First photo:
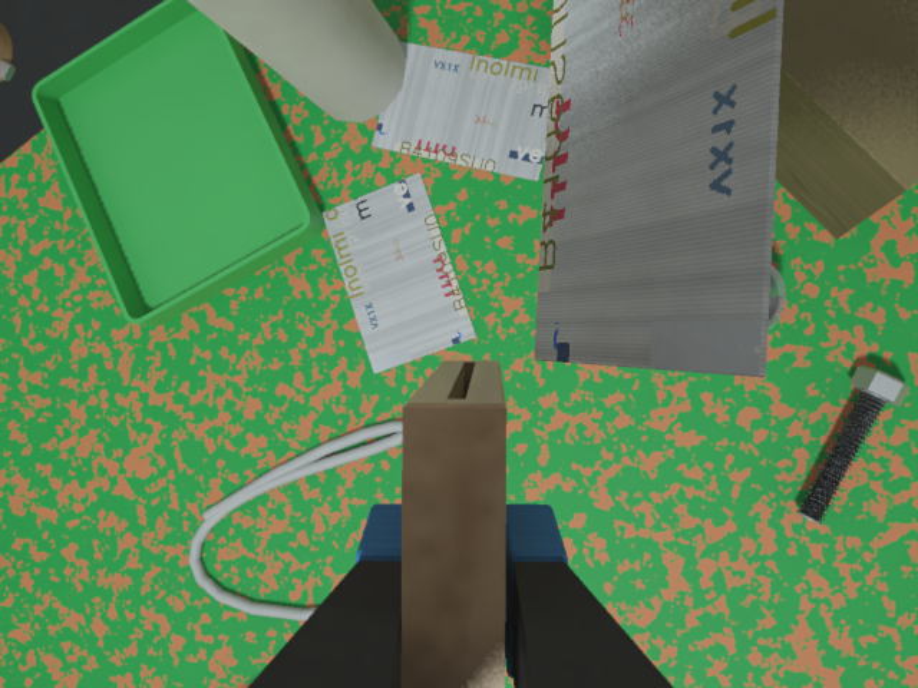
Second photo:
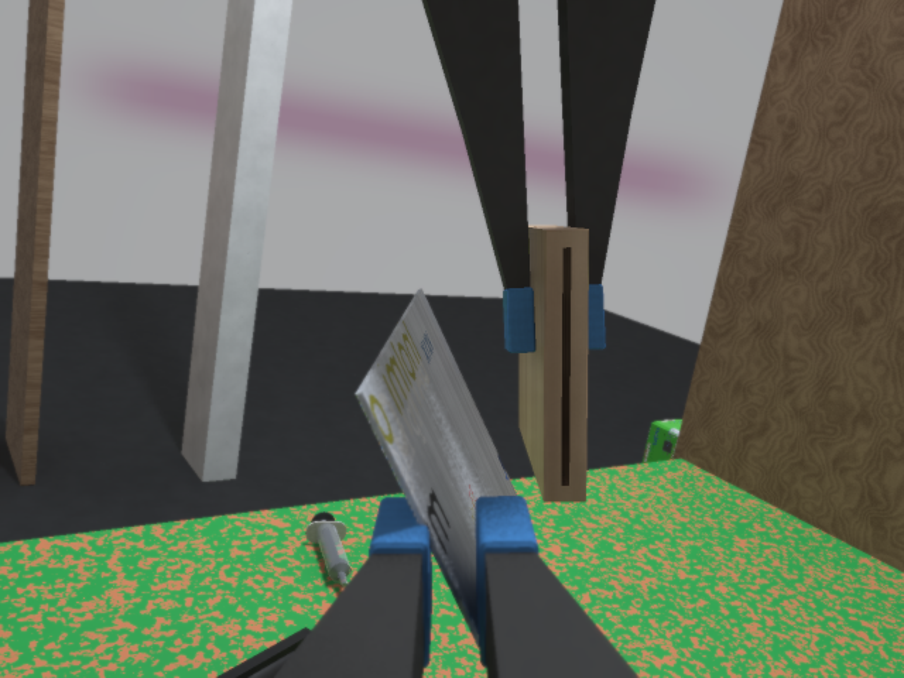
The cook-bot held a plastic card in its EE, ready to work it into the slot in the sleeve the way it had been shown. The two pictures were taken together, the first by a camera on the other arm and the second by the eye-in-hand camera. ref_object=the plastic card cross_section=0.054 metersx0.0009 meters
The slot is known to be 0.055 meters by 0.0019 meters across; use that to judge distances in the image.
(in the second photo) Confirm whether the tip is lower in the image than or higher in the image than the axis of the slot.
Lower

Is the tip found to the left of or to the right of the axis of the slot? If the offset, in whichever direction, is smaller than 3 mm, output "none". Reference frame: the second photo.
Left

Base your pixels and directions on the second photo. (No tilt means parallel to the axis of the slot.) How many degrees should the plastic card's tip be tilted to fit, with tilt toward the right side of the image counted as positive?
-2.8°

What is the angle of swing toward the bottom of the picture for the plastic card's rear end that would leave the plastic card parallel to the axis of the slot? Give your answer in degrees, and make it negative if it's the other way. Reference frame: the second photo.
-3.1

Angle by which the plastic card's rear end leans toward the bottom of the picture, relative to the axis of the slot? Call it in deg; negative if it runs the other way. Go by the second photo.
3.1

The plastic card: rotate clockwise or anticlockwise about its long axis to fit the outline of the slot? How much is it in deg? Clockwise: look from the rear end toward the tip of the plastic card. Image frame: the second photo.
23.7° clockwise

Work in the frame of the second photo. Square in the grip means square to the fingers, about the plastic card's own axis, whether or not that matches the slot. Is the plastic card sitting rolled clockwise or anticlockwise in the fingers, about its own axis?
Anticlockwise
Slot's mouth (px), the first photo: x=464, y=375
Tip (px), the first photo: x=624, y=367
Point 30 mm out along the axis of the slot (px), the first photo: x=466, y=149
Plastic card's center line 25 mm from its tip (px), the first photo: x=633, y=188
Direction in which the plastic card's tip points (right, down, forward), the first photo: [-0.06, 1.00, -0.02]
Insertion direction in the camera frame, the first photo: [-0.01, 1.00, 0.03]
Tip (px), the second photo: x=469, y=396
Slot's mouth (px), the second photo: x=566, y=369
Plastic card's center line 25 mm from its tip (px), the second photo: x=466, y=431
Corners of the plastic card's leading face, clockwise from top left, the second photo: x=420, y=295, x=424, y=293, x=516, y=493, x=513, y=495
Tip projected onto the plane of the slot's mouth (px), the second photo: x=469, y=395
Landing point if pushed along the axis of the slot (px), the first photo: x=624, y=373

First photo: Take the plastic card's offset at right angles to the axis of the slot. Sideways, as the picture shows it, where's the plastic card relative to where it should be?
Too far right

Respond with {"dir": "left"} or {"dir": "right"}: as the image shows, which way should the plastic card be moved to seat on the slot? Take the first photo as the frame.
{"dir": "left"}
